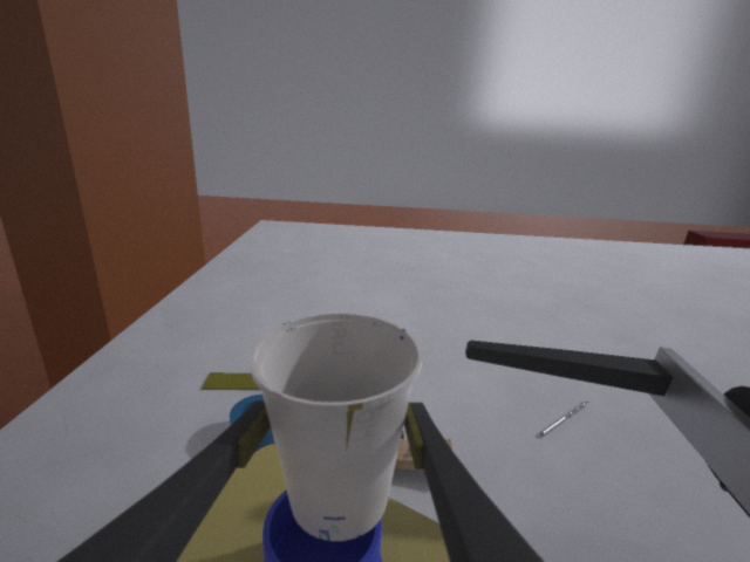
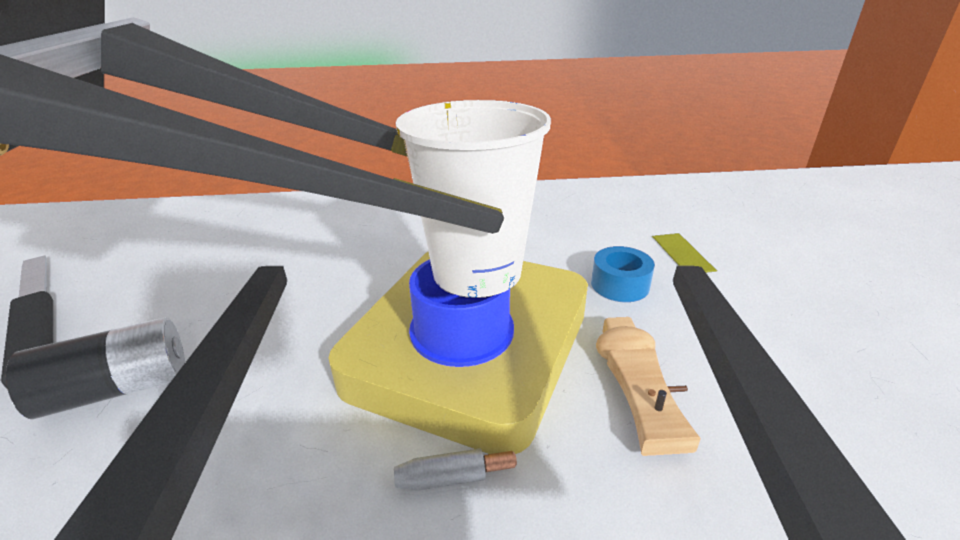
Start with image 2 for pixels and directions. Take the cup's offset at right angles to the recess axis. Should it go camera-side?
No.

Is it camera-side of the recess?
Yes.

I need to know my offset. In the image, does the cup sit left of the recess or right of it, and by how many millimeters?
Right of it, 6.6 mm

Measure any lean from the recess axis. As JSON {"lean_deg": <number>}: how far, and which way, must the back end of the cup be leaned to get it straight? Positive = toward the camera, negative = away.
{"lean_deg": 2}

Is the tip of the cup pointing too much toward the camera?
Yes
